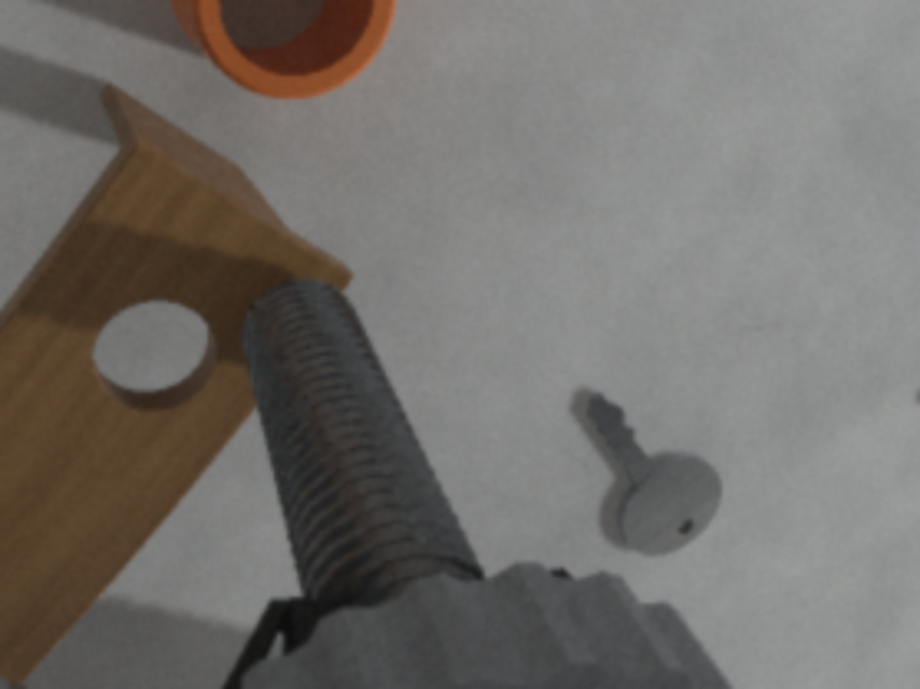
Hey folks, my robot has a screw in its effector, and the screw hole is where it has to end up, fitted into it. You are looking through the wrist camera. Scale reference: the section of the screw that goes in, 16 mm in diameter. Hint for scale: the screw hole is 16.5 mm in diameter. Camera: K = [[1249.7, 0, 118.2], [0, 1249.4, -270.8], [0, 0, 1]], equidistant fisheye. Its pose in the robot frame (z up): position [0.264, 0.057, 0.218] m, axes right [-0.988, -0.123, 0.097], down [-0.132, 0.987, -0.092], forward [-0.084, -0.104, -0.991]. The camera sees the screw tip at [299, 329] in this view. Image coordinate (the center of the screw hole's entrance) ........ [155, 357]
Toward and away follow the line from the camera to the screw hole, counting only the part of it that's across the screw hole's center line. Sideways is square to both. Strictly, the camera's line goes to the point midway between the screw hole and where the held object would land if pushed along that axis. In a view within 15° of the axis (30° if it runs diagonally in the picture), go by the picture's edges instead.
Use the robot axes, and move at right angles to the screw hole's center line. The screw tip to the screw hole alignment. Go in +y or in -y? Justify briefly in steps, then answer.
Move right ≈ -18.9 mm, along [-0.86, -0.52, 0.00]
Move away from the camera ≈ -4.4 mm, along [-0.52, 0.86, 0.00]
y: -18.9 × -0.52 + -4.4 × 0.86 = 6.0 mm
Final answer: +y
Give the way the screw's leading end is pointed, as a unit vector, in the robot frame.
[-0.10, -0.03, -0.99]
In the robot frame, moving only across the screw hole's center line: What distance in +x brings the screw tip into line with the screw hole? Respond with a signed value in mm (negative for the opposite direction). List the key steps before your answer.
Move right ≈ -18.9 mm, along [-0.86, -0.52, 0.00]
Move away from the camera ≈ -4.4 mm, along [-0.52, 0.86, 0.00]
x: -18.9 × -0.86 + -4.4 × -0.52 = 18.5 mm
Final answer: 18.5
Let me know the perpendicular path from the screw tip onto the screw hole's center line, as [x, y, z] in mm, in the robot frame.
[18.4, 5.9, 0.0]
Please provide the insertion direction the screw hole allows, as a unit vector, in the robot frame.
[0.00, 0.00, -1.00]
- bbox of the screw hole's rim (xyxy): [93, 301, 216, 410]
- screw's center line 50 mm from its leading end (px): [367, 520]
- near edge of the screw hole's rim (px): [130, 307]
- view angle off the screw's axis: 25 degrees
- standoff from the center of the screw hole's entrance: 1.9 mm
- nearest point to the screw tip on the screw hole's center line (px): [156, 362]
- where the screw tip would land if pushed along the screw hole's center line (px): [296, 324]
